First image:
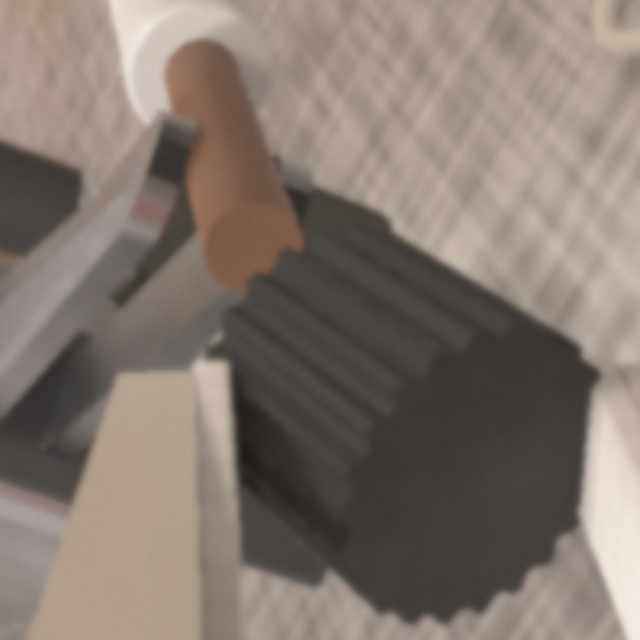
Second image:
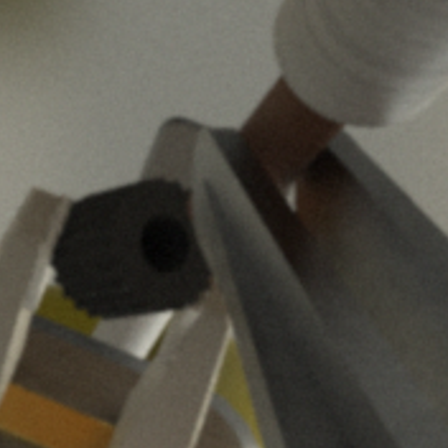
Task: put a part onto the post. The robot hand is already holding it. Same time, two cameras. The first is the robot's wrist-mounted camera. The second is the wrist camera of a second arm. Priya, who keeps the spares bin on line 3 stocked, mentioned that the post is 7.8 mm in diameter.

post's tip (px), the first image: (253, 249)
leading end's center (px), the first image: (328, 364)
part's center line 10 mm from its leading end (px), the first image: (421, 435)
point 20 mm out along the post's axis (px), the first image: (288, 365)
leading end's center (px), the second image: (165, 244)
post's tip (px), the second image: (219, 209)
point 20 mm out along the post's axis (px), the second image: (178, 257)
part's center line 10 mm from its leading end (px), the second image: (124, 252)
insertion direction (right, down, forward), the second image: [0.08, -0.32, -0.94]
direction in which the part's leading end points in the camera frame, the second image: [0.44, -0.15, -0.89]
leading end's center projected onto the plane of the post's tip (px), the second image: (220, 175)
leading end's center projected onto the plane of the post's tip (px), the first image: (271, 200)
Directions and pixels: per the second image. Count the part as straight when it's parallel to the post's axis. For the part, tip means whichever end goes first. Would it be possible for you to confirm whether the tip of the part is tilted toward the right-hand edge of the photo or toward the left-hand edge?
It is tilted toward the right-hand edge.
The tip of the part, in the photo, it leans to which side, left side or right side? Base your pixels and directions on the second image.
right
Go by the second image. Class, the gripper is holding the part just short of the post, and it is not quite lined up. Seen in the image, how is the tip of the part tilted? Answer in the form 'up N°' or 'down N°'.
down 9°
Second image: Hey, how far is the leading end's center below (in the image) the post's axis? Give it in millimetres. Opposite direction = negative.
-4.2
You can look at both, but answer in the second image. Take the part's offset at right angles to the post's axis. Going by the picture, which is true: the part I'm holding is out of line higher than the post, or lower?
higher
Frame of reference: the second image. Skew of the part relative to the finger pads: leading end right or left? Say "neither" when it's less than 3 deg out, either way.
right
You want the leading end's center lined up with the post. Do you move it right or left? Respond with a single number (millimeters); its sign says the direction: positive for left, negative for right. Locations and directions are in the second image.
+0.3
